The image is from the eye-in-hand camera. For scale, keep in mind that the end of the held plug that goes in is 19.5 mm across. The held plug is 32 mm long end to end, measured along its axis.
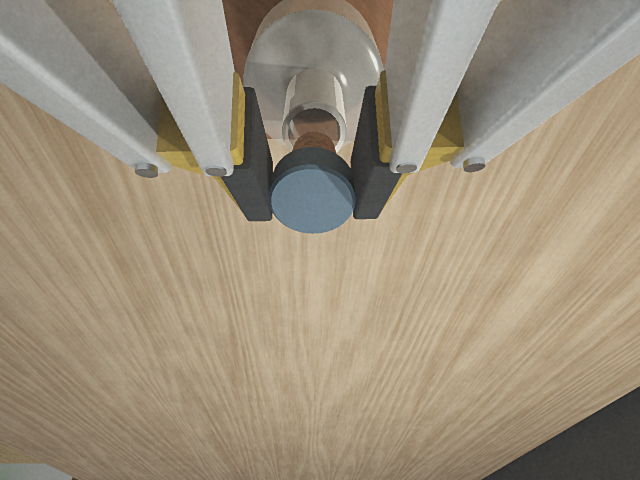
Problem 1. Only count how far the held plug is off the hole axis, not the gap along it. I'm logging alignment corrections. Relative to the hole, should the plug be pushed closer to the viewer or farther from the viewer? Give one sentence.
It should be pushed closer to the viewer.

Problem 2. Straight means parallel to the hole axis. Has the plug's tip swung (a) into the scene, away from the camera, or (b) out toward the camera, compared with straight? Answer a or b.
a
